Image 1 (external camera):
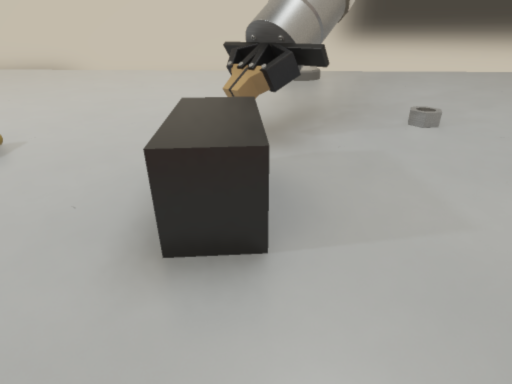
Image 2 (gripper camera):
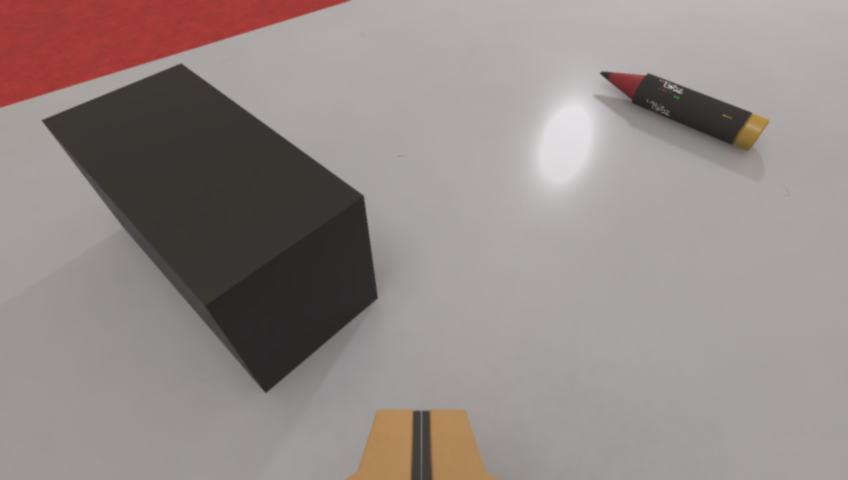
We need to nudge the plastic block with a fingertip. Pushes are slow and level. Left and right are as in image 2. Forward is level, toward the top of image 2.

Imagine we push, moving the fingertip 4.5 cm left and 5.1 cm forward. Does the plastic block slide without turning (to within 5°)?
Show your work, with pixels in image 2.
The push goes from [421, 450] to [270, 266].
In image 2, it goes mostly up.
The center of mass is at [219, 214]. Projected to the push's height, it's at [204, 183].
The push's line passes through the center of mass.
Pushing up, through the center of mass, slides it with almost no turn.
Answer: Yes.
